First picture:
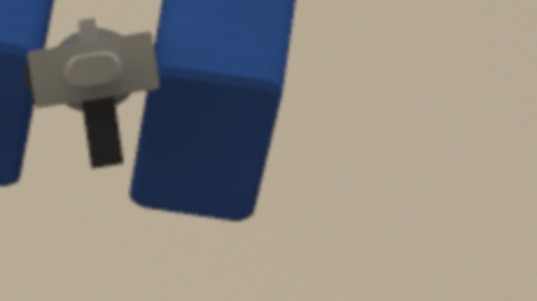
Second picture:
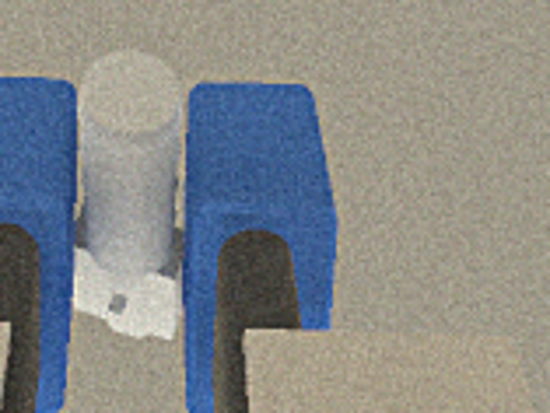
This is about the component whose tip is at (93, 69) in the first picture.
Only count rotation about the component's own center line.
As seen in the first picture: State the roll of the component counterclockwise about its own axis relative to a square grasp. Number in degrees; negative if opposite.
18

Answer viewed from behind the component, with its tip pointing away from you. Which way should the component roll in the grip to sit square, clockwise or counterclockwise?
counterclockwise

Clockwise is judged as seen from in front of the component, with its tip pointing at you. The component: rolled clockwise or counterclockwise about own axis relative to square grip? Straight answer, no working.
counterclockwise

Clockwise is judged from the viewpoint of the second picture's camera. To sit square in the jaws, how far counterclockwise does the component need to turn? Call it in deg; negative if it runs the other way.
18

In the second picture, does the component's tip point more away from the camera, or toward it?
away

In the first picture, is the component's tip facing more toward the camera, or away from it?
toward
